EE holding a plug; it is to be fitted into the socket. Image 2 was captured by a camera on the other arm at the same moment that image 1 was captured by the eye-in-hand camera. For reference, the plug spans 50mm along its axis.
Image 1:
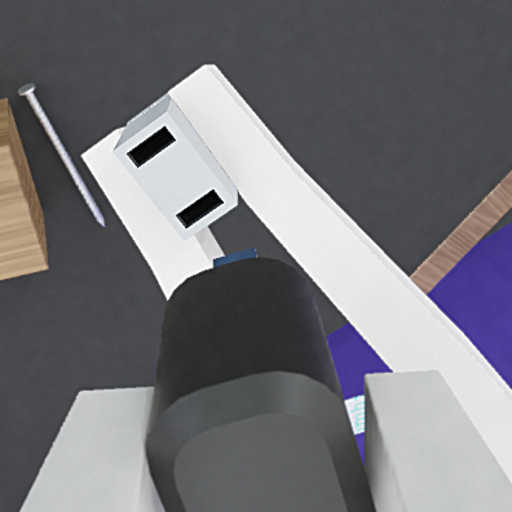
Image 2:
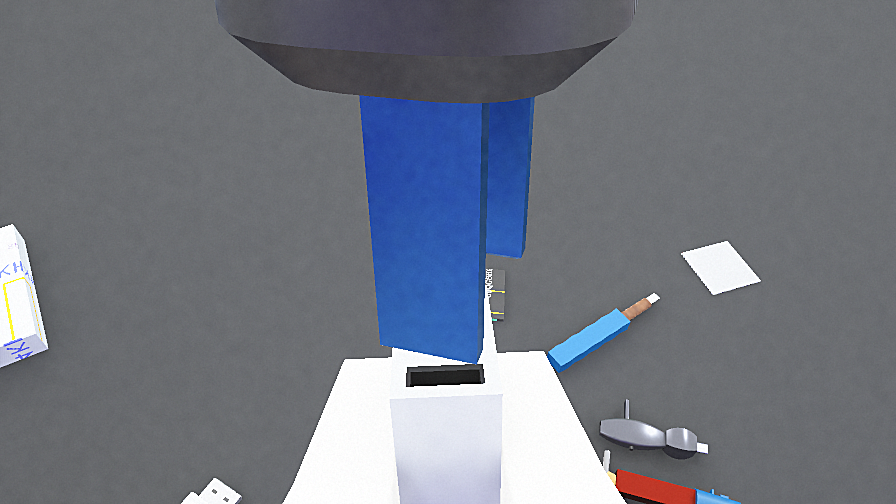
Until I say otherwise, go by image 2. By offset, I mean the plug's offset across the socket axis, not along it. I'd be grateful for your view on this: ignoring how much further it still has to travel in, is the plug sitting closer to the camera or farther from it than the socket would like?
closer

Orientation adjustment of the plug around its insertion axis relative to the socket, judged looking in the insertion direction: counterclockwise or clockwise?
counterclockwise

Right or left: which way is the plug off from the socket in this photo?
It's off to the right.

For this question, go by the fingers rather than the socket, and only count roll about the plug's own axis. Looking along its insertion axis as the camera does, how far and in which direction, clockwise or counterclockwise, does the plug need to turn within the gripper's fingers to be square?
It needs to turn 13° clockwise in the fingers.
